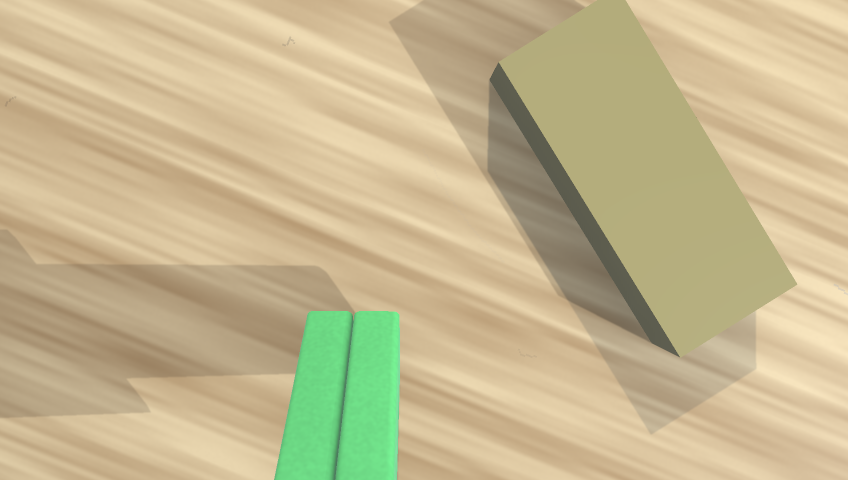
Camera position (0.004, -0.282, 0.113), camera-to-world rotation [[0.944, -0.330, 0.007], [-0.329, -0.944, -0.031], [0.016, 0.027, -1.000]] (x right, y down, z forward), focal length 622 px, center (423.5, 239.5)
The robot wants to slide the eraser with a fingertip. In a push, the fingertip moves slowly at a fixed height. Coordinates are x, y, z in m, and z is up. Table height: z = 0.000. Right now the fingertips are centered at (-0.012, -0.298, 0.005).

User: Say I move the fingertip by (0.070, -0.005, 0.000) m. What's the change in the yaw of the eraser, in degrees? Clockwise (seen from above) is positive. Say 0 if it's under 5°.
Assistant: -45
